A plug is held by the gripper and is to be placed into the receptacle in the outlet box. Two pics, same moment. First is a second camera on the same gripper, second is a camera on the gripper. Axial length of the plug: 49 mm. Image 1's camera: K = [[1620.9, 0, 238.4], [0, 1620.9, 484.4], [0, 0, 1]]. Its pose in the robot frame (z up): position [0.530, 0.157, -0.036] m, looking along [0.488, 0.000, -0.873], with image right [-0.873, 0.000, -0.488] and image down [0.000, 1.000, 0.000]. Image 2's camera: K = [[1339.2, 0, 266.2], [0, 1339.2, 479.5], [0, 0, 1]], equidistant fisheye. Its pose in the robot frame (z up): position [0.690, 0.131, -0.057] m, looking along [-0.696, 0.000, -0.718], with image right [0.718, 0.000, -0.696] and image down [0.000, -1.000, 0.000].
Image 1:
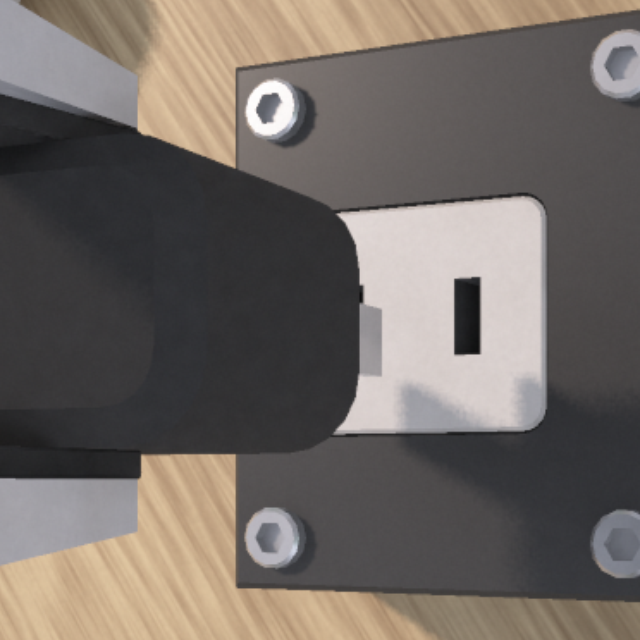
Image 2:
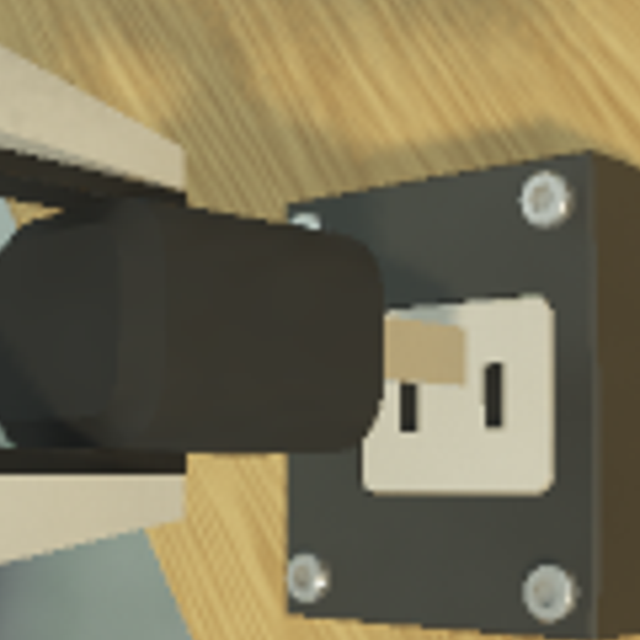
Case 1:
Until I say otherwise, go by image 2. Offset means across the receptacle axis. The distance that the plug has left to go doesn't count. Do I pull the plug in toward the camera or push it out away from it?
Push it out away from the camera, 4.1 mm.
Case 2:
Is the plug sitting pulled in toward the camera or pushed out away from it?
Pulled in toward the camera, 4.1 mm.
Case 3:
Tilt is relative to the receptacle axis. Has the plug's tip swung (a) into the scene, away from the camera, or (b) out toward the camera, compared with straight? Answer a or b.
b
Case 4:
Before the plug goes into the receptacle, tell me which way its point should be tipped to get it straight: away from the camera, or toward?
Away
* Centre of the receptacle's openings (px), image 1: (408, 319)
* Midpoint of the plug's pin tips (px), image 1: (313, 345)
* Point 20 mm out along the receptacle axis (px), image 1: (319, 299)
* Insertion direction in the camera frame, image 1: [0.49, 0.00, 0.87]
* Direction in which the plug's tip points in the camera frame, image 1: [0.45, 0.00, 0.89]
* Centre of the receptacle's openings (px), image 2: (450, 398)
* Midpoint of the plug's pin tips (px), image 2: (418, 360)
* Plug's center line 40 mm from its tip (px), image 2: (130, 333)
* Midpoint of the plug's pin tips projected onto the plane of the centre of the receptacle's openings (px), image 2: (480, 368)
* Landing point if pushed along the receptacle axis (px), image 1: (367, 354)
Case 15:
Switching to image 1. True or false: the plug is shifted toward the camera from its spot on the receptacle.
False
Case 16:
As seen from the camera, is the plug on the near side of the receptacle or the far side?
far
